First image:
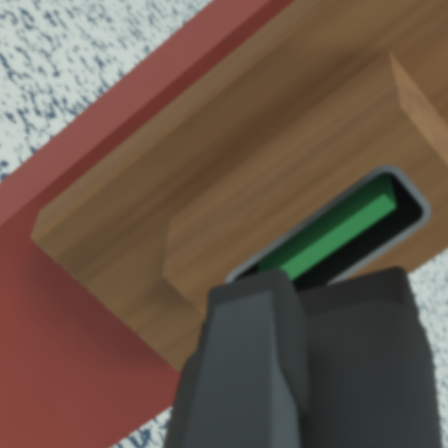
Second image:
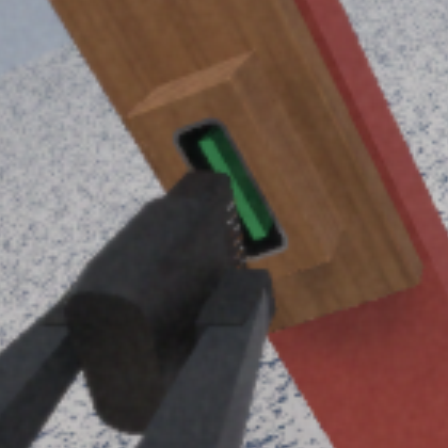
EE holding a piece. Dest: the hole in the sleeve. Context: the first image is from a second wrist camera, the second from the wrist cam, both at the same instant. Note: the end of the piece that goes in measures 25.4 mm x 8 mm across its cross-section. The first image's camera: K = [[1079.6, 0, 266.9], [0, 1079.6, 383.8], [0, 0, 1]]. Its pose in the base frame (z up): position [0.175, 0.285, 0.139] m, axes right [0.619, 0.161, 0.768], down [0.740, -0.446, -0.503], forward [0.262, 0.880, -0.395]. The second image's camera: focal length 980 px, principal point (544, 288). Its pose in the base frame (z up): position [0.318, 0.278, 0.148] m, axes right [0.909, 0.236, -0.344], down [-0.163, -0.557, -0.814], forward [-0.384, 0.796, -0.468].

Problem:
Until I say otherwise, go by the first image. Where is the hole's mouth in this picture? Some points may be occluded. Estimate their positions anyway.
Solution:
(325, 249)
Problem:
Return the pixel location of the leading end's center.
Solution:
(309, 319)
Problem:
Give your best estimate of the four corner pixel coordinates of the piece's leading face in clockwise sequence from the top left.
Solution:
(198, 318), (404, 261), (422, 319), (222, 372)
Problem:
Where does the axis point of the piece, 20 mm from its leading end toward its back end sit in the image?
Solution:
(302, 415)
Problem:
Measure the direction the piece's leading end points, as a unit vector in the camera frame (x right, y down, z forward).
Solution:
[0.07, -0.55, 0.83]
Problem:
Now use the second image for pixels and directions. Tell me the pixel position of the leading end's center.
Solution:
(220, 238)
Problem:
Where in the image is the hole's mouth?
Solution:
(232, 192)
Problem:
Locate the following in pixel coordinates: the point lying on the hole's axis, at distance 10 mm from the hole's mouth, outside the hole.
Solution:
(216, 216)
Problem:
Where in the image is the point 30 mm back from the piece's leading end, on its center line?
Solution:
(141, 340)
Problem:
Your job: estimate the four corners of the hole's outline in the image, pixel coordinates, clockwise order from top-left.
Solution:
(173, 135), (216, 119), (287, 245), (246, 259)
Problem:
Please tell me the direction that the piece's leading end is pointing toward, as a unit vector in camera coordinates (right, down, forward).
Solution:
[0.10, -0.53, 0.84]
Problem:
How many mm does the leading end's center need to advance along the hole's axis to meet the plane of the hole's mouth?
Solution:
12.7 mm
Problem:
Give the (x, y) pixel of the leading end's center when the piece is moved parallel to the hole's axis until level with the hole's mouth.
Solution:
(240, 206)
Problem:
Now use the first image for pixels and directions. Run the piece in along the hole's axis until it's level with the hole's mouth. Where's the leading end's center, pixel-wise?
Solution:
(306, 262)
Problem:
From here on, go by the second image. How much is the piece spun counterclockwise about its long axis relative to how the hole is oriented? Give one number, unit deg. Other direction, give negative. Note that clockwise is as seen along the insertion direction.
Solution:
-20.1
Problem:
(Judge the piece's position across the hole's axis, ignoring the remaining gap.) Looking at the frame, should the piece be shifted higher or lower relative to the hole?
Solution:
Higher
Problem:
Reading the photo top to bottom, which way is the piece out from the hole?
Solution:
Toward the bottom
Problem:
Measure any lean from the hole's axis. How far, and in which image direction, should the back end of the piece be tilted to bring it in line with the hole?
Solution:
5.9° to the right
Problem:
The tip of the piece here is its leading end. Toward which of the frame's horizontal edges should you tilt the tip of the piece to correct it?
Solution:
Toward the bottom edge
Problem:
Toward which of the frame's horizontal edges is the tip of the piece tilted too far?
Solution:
Toward the top edge
